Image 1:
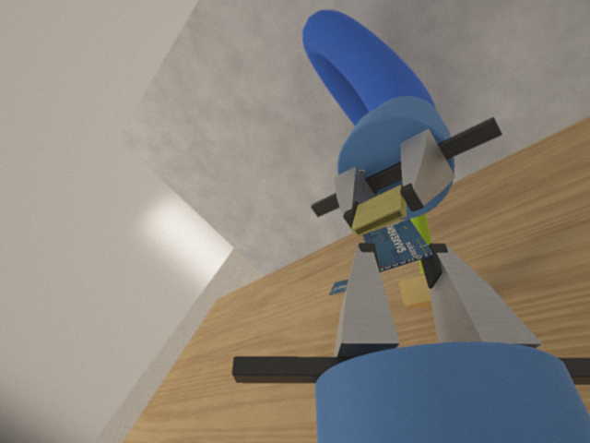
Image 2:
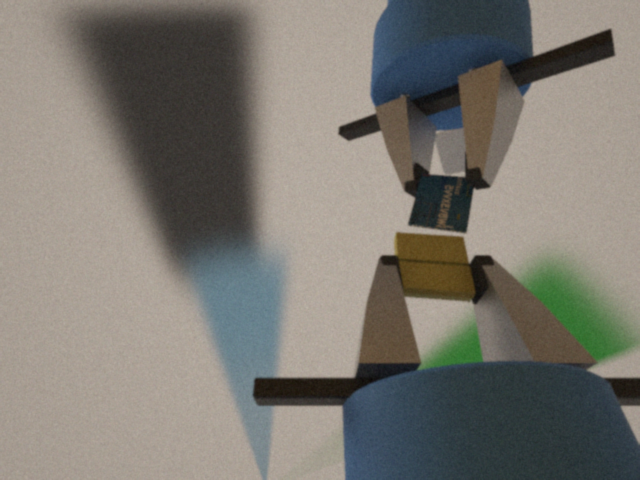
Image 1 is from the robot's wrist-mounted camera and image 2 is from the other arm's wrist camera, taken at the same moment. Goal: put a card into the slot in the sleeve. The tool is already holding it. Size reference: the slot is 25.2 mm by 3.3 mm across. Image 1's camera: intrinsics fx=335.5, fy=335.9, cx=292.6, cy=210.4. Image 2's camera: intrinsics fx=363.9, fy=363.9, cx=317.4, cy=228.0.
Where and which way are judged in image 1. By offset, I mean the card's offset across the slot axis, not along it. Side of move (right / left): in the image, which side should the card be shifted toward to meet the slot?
Left
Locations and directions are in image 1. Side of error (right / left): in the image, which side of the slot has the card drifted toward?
Right
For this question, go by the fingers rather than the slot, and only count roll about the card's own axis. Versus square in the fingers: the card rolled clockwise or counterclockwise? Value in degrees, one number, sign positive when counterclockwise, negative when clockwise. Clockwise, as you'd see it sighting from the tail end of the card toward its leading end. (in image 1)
+23
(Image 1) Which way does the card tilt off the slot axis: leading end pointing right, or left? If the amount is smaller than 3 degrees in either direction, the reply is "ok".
Left
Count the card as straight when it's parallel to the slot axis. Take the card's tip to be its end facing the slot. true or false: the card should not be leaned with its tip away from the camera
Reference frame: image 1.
true
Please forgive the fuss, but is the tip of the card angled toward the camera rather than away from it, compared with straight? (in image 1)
No
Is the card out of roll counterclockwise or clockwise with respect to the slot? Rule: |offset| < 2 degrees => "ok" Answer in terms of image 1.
Clockwise
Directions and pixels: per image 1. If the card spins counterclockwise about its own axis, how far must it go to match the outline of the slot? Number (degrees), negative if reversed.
+13
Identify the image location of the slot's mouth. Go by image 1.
(377, 223)
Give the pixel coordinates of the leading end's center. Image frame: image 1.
(386, 228)
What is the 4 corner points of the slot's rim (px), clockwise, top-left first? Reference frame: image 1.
(354, 230), (399, 210), (402, 215), (358, 234)
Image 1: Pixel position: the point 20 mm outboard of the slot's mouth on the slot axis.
(374, 245)
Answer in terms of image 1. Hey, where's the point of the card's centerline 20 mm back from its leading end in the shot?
(396, 248)
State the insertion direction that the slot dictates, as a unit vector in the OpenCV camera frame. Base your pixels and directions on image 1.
[0.29, -0.48, 0.83]
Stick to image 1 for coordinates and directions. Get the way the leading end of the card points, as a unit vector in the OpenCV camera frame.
[0.04, -0.40, 0.92]
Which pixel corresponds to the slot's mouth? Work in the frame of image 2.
(427, 238)
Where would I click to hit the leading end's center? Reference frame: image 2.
(436, 228)
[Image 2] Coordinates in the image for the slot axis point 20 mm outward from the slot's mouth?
(423, 203)
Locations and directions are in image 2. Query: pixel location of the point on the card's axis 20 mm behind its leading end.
(443, 194)
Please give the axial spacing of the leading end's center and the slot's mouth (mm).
3
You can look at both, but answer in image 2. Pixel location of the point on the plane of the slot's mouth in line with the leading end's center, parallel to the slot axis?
(437, 234)
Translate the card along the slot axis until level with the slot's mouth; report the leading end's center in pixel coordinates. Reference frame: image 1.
(386, 224)
